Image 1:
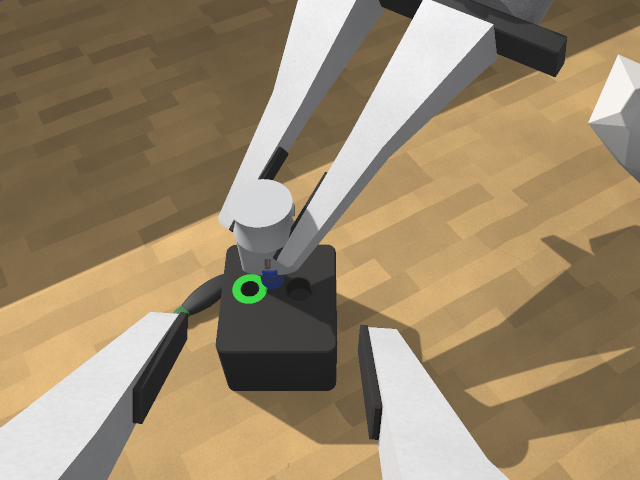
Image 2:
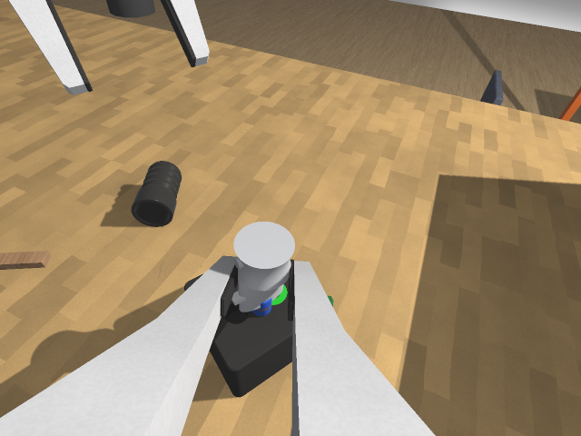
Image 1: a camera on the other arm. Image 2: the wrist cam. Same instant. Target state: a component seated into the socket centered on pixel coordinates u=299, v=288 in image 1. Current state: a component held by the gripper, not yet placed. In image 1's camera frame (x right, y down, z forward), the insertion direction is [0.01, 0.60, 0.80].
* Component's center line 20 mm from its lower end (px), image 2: (262,280)
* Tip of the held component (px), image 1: (272,279)
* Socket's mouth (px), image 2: (236,312)
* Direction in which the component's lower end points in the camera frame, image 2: [-0.09, 0.70, 0.71]
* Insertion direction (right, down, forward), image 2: [-0.06, 0.70, 0.71]
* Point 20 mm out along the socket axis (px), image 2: (233,285)
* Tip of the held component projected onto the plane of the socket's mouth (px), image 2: (261,307)
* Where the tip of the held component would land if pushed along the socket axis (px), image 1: (272,280)
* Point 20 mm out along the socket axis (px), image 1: (296,256)
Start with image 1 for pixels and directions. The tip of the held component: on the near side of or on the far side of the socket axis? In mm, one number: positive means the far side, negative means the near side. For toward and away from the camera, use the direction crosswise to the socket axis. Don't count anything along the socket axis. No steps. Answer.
4.8
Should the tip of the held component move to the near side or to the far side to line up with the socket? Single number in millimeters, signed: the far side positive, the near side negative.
-4.8
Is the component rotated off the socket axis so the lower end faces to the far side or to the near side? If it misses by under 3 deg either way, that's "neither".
neither
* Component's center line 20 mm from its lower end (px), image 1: (267,245)
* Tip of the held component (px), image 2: (261,307)
